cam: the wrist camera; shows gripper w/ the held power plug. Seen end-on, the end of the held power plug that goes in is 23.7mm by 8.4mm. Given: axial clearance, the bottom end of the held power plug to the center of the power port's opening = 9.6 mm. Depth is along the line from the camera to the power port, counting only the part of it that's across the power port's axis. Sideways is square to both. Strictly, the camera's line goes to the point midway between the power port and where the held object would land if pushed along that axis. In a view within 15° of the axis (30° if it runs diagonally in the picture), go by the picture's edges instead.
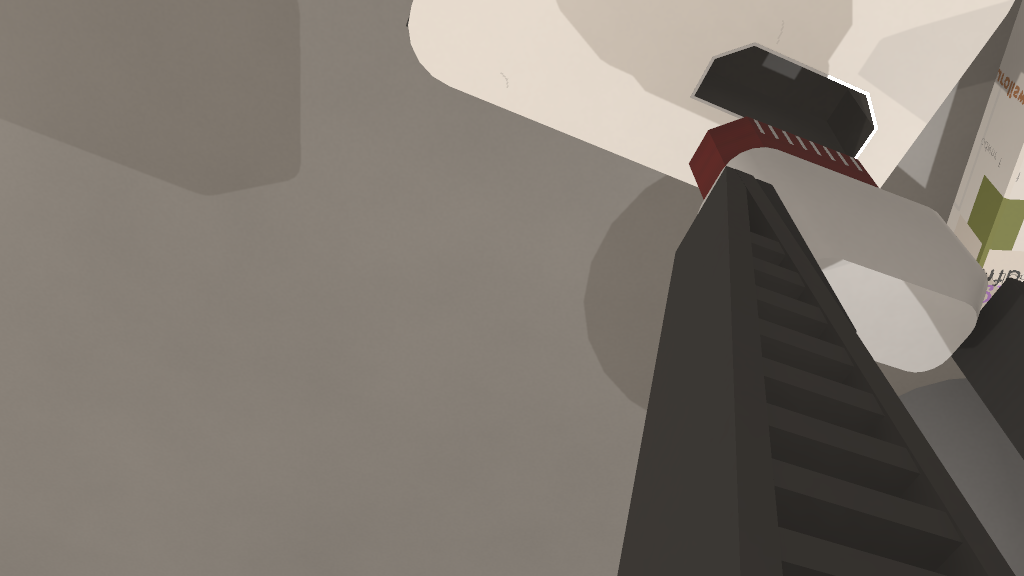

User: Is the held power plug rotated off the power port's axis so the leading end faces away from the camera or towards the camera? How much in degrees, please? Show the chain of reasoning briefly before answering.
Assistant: If it were straight, the held power plug would be seen about 29° from end-on
It's seen about 34° from end-on
Its back end leans 34 - 29 = 5° away from the camera, so its leading end points towards the camera
Final answer: 5 deg towards

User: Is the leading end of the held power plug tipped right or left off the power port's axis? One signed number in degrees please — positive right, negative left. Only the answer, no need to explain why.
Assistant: -4

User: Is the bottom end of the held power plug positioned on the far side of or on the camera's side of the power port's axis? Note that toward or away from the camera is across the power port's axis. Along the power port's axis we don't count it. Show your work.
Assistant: Leading end at (784, 165), power port at (791, 100)
Gap along the axis ≈ 9.6 mm
Pushed straight in, it lands at (771, 133)
Its miss has a component of 20.4 px away from the camera
Scale that way ≈ 6.6 px/mm
Offset = 20.4 / 6.6 = 3.1 mm
Final answer: far side
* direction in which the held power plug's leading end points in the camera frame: [-0.04, -0.58, 0.81]
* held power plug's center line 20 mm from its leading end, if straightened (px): (820, 246)
